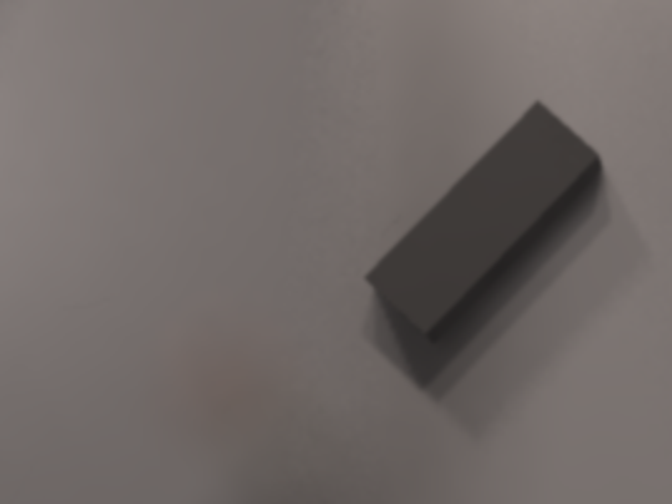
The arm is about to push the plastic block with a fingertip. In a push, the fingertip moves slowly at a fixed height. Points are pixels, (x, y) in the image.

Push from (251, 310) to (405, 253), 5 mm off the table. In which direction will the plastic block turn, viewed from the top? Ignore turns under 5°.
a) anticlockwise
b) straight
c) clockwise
a
